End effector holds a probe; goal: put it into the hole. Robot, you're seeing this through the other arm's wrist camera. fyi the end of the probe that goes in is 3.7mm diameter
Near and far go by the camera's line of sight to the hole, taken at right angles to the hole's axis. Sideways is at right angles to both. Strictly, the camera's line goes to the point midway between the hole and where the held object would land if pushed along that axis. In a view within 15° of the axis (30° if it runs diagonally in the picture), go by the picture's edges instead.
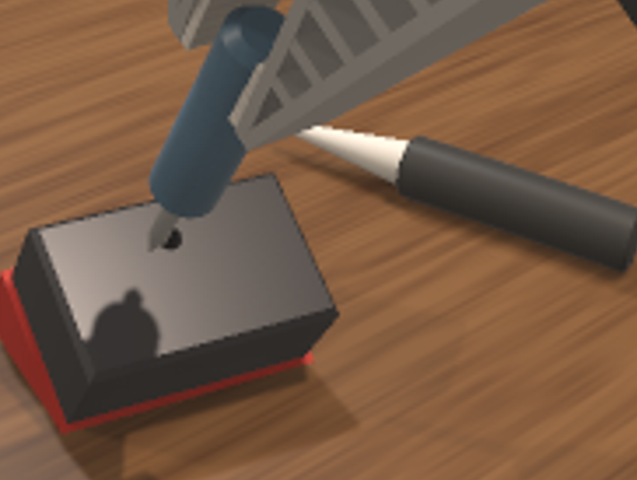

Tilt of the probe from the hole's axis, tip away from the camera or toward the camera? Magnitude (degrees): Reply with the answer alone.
0°

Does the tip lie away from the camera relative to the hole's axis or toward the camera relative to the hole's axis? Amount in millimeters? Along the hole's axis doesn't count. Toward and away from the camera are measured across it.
Toward, 10.0 mm

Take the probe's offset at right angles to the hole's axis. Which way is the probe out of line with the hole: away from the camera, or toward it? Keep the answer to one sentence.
It is out of line toward the camera.

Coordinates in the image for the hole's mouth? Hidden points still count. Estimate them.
(169, 237)

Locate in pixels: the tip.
(150, 250)

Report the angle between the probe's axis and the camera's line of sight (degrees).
32°

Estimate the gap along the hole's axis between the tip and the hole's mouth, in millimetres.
8.9 mm

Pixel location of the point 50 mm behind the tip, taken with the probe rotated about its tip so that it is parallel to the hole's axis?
(231, 98)

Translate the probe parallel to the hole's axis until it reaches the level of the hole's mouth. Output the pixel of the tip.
(138, 272)
